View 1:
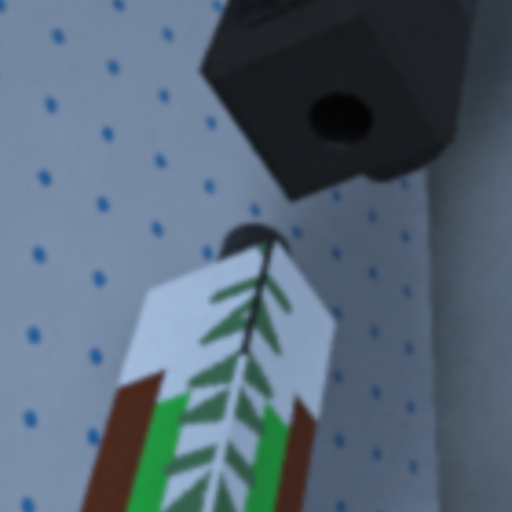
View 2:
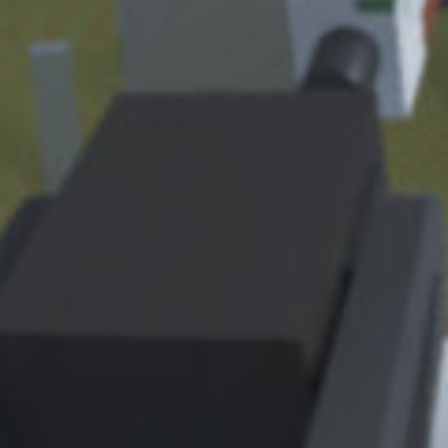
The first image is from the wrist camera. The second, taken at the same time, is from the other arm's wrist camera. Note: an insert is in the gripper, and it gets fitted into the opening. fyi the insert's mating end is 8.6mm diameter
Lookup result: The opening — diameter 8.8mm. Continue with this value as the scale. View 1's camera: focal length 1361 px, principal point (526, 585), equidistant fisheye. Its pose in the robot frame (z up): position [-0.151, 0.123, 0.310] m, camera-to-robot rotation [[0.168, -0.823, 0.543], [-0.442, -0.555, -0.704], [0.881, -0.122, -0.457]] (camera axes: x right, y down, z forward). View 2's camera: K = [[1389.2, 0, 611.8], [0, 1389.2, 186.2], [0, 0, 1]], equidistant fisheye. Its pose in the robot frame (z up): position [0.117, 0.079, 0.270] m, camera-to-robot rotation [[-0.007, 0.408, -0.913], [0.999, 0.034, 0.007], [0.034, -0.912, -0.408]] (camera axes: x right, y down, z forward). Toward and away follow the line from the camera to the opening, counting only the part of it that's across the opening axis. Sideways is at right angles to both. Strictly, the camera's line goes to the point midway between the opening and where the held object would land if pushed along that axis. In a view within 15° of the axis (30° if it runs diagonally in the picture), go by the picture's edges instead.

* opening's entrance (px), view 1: (340, 120)
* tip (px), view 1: (256, 248)
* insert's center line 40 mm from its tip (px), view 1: (196, 491)
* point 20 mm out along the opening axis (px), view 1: (321, 204)
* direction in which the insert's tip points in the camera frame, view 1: [0.02, -0.79, 0.61]
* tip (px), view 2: (331, 99)
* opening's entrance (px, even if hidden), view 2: (243, 193)
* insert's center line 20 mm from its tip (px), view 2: (360, 23)
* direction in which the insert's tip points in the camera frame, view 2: [-0.01, 0.55, -0.83]
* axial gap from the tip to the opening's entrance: 29.2 mm
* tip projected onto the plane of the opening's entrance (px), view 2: (280, 244)
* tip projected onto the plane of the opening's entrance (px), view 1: (291, 120)
